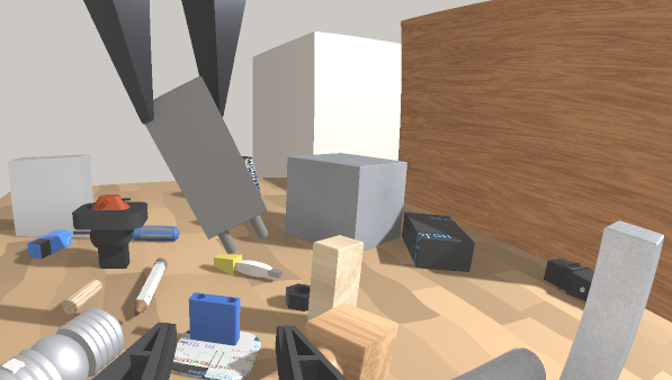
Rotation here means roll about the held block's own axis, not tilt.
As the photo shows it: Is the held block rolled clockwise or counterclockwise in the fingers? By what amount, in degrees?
32 degrees clockwise
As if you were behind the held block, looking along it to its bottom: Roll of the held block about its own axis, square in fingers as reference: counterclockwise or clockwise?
Clockwise
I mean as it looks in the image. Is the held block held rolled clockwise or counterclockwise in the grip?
Clockwise
